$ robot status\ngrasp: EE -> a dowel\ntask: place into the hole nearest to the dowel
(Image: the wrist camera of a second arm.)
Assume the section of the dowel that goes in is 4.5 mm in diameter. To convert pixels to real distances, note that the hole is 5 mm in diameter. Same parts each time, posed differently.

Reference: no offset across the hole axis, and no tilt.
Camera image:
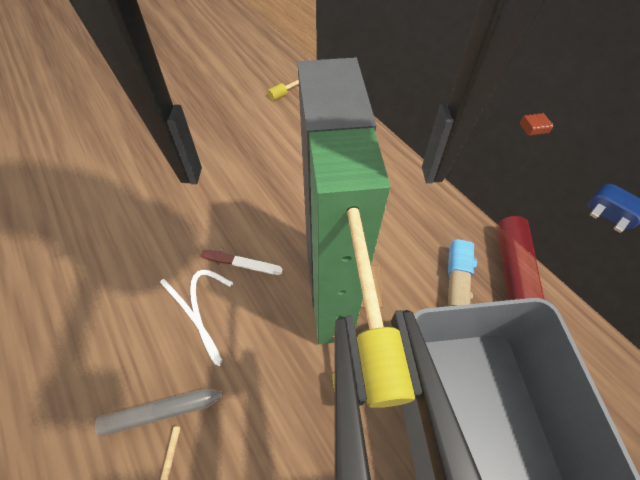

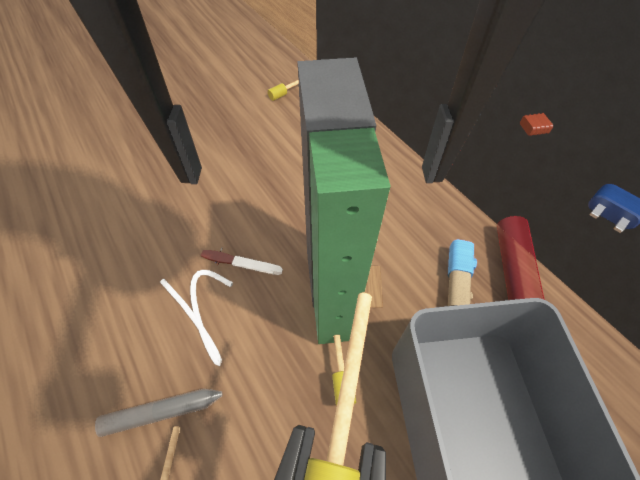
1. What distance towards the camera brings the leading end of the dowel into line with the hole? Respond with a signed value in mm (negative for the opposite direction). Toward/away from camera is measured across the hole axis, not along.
-1.2
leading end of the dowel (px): (365, 295)
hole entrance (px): (352, 210)
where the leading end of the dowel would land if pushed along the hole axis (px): (348, 209)
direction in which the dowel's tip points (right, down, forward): [0.23, -0.82, 0.53]

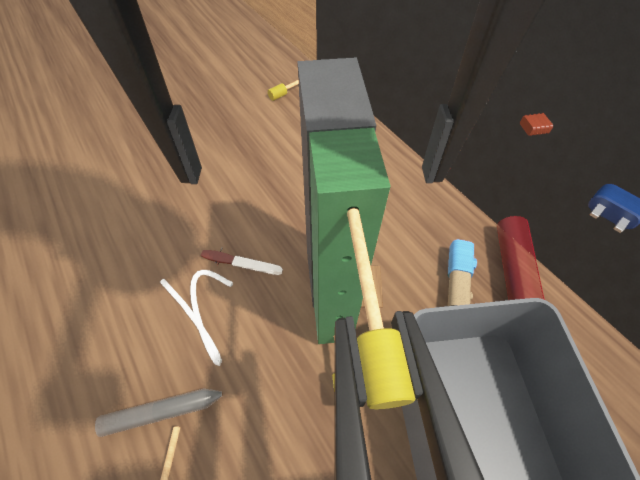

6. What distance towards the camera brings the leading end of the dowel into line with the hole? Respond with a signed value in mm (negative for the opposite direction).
-0.1
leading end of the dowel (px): (352, 211)
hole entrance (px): (352, 210)
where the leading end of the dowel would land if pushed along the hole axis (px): (352, 210)
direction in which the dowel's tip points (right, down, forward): [-0.11, -0.83, 0.54]

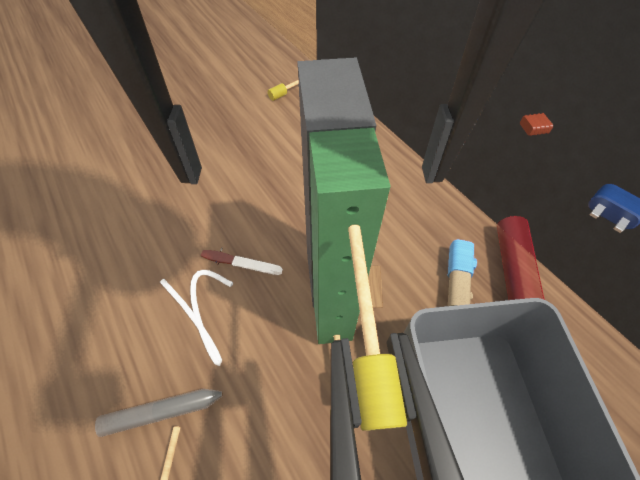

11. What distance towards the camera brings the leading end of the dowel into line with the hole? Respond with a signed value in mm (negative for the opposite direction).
2.9
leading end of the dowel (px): (353, 227)
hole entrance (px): (352, 210)
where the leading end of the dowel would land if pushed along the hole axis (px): (351, 215)
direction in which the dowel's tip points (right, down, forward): [-0.08, -0.87, 0.48]

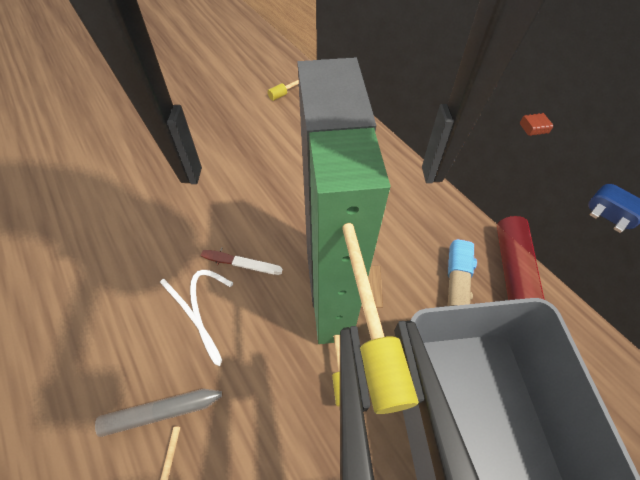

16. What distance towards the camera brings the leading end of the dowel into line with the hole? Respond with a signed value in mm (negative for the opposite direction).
8.4
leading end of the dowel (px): (347, 225)
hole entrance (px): (352, 210)
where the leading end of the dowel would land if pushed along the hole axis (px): (347, 224)
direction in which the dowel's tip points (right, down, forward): [-0.17, -0.82, 0.55]
